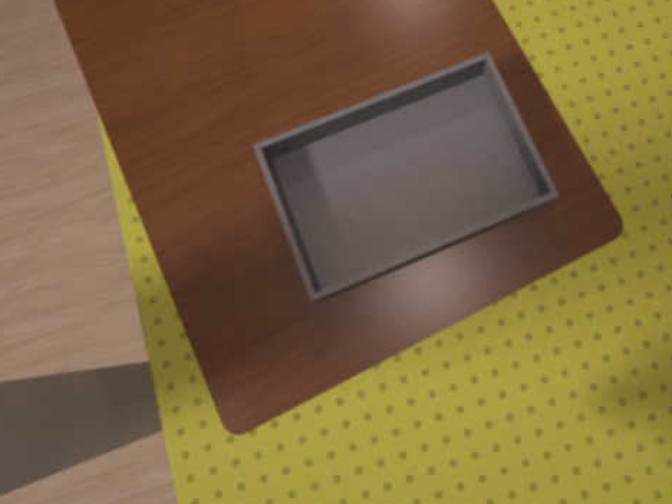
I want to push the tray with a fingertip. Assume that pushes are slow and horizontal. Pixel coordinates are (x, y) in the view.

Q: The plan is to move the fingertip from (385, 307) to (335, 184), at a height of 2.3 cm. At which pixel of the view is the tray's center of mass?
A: (406, 177)

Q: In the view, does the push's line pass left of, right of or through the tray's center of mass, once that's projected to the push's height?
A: Left of it

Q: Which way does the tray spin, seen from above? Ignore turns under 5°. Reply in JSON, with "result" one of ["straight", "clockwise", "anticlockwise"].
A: {"result": "clockwise"}
